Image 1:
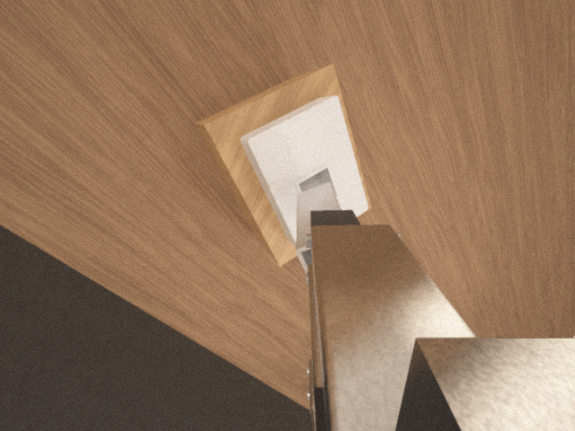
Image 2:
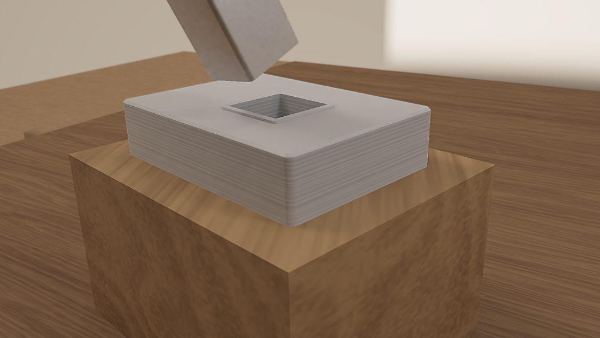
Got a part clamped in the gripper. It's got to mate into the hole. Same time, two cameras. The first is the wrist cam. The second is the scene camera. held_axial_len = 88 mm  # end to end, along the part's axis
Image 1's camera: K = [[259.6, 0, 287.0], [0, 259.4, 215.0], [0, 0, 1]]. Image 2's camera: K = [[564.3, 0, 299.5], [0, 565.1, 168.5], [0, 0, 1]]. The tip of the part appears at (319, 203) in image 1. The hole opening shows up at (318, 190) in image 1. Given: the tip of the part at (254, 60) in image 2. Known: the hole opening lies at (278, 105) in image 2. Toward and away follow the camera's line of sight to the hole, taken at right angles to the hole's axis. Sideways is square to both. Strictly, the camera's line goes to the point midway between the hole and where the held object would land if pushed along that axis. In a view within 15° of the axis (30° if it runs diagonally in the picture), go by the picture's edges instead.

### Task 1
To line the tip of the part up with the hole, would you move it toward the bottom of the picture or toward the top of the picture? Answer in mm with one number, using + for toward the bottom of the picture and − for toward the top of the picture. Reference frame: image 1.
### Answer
-10.2
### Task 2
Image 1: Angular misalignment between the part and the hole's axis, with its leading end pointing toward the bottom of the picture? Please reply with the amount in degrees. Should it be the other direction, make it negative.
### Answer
-15
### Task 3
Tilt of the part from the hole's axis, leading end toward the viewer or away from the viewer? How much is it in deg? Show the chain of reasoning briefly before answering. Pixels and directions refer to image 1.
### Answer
Leading end at (319, 203)
10 mm back along its center line: (320, 208)
If it were straight, that would be at (325, 207)
The difference has a component of 3.5 px toward the viewer
At about 1.01 px/mm, that's 3.5 / 1.01 = 3.5 mm
Its rear end leans asin(3.5 / 10) = 20° that way, so its leading end points away from the viewer
Answer: away, 20°
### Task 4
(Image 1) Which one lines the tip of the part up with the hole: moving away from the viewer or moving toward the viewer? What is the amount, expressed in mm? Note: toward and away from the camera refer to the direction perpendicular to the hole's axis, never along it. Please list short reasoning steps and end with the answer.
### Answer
Image 1: leading end at (319, 203), hole at (318, 190)
Image 2: leading end at (254, 60), hole at (278, 105)
Let g be the gap along the axis, d the offset away from image 1's camera, and s the offset downward in image 1
s ≈ 10.2 mm
In image 1 it looks 5.2 mm out along the axis: 0.55 g + 0.83 d - 0.03 s = 5.2
In image 2 it looks 18.6 mm out along the axis: 0.97 g - 0.05 d - 0.24 s = 18.6
Solving: g = 21.3 mm, d = -7.5 mm
Answer: away, 7.5 mm
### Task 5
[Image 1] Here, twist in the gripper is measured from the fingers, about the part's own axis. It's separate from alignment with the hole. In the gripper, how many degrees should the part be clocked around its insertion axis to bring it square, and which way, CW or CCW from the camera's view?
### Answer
21° CW
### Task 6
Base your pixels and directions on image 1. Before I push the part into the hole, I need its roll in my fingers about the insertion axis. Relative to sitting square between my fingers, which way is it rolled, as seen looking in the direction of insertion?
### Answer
Counterclockwise
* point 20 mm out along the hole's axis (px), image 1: (330, 196)
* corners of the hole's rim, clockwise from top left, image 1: (298, 183), (327, 167), (337, 196), (310, 212)
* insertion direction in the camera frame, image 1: [-0.40, -0.32, 0.86]
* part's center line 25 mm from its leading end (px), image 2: (226, 6)
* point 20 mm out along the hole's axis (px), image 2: (276, 60)
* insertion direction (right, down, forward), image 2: [0.02, 0.93, 0.36]
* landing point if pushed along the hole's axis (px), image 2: (256, 110)
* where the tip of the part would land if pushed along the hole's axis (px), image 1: (307, 197)
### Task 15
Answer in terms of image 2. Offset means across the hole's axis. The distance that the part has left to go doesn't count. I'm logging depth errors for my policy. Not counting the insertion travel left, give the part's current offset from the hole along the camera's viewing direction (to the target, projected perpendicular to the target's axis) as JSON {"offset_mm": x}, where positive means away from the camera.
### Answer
{"offset_mm": -8.3}
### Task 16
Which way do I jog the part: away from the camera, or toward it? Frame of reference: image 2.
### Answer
away
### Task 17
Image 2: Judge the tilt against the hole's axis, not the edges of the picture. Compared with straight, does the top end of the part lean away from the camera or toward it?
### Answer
toward
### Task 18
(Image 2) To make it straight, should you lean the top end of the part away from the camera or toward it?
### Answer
away
